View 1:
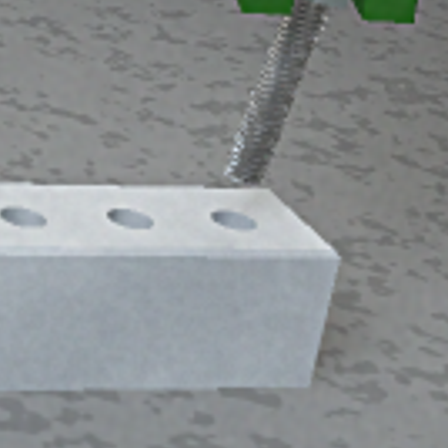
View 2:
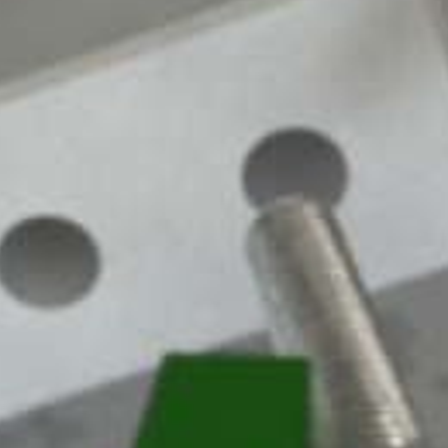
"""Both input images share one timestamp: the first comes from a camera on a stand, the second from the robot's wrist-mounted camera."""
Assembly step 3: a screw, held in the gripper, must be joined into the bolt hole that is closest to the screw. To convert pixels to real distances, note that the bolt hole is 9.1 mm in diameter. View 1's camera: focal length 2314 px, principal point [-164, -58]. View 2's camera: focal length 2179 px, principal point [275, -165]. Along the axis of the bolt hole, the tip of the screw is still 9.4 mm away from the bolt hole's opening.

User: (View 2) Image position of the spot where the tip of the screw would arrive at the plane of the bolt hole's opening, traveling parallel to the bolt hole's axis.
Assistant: [289, 184]

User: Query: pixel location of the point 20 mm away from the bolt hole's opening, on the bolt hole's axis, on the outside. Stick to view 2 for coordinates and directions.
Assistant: [303, 297]

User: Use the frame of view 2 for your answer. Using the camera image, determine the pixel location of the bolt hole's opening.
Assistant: [295, 176]

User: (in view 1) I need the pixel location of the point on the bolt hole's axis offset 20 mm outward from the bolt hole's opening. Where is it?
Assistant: [255, 125]

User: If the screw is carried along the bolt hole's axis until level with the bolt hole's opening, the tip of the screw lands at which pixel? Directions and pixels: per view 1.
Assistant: [231, 221]

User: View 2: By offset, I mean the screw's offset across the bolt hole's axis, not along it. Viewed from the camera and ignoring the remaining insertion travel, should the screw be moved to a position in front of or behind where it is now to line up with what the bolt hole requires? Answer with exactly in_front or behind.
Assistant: in_front

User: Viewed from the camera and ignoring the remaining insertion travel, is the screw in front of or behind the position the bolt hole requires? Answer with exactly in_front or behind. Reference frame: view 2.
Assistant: behind

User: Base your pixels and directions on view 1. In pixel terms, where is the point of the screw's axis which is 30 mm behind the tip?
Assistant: [296, 36]

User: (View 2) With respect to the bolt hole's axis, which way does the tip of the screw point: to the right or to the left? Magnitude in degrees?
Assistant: left, 8°

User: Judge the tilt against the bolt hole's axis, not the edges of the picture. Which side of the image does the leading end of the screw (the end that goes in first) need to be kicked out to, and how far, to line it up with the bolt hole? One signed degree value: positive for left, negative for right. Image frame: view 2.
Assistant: -8°

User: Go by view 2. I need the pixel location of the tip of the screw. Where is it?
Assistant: [292, 239]

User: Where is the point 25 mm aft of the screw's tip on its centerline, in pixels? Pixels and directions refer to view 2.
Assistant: [353, 411]

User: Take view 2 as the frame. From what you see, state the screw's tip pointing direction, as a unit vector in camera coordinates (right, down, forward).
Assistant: [-0.16, -0.30, 0.94]

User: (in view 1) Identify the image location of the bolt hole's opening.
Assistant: [234, 220]

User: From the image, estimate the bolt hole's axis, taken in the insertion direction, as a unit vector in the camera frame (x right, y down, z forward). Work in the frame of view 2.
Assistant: [-0.02, -0.31, 0.95]

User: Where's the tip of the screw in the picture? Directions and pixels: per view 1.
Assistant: [242, 177]

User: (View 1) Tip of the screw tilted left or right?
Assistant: Left
